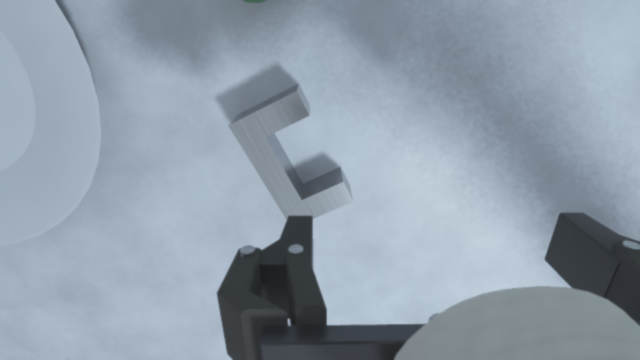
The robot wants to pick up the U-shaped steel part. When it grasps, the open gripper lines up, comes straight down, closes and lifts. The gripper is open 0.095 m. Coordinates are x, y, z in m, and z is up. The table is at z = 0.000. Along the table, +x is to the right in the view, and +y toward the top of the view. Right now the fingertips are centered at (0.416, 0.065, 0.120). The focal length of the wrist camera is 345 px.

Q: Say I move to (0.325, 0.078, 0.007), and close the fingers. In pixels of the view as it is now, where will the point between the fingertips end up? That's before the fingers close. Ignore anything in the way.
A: (249, 126)

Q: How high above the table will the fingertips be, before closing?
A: 0.007 m

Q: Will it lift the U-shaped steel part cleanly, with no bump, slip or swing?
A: Yes

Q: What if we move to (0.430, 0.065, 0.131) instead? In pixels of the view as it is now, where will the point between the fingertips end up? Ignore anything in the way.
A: (479, 255)

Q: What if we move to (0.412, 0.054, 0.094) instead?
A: (404, 226)
